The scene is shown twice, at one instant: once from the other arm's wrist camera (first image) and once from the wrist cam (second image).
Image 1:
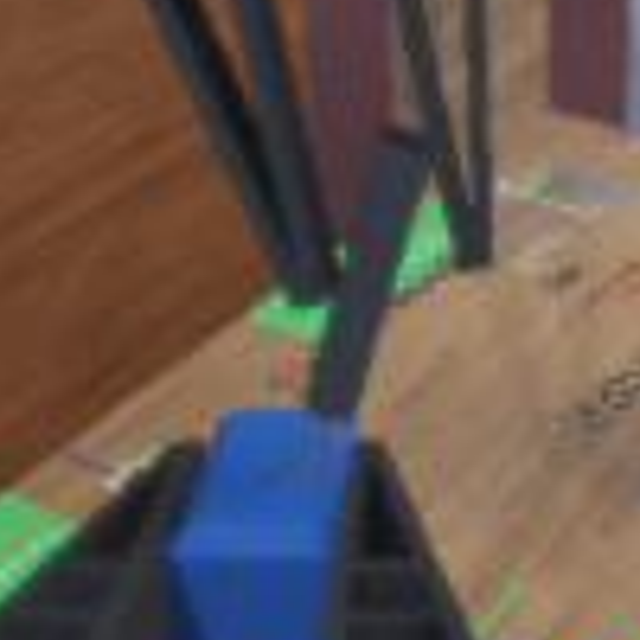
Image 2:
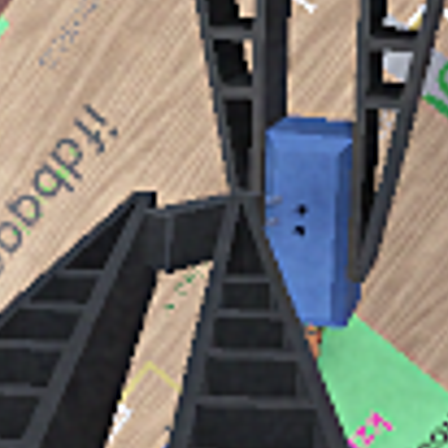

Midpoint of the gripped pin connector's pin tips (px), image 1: (311, 469)
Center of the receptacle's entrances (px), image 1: (272, 468)
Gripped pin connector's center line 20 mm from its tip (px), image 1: (370, 266)
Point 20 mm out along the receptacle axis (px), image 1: (262, 252)
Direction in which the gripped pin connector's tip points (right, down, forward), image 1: [-0.28, 0.83, 0.48]
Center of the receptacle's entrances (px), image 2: (300, 221)
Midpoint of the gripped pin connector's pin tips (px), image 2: (277, 211)
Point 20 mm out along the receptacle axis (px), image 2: (266, 261)
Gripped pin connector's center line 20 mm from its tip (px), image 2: (204, 229)
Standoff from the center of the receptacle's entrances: 0.5 mm
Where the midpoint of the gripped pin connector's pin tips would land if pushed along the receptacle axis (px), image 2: (278, 210)
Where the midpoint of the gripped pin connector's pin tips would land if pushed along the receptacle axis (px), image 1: (311, 474)
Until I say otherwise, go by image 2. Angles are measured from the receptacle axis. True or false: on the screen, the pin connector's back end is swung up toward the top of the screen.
True
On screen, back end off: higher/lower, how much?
Higher, 7°
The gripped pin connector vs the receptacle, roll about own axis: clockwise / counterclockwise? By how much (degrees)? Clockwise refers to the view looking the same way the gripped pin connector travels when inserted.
Unclear from this view: somewhere between 20° clockwise and 15° counterclockwise. A closer look or another angle would help.
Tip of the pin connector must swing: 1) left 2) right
1
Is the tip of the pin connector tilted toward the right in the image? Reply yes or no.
yes
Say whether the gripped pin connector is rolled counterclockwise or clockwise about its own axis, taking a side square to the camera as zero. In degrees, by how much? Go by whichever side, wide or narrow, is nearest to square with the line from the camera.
Unclear from this view: probably between 50° clockwise and 16° clockwise. A closer look or another angle would help.
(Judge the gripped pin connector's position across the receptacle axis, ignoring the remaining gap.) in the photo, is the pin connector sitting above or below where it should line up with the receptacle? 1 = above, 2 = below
1
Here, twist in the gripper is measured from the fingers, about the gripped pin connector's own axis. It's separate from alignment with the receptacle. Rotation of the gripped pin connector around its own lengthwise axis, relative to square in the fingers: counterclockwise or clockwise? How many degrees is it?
Unclear from this view: probably between 25° clockwise and 10° counterclockwise. I'd look again from closer, or from another side.
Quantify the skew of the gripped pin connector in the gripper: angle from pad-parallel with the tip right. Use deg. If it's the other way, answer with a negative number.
29
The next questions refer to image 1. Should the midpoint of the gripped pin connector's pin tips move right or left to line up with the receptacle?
Left
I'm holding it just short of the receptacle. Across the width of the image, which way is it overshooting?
To the right.
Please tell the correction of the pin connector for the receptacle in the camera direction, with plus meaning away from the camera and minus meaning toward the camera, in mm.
+1.9 mm
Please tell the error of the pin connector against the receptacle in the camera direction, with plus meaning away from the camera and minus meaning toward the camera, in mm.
-1.9 mm
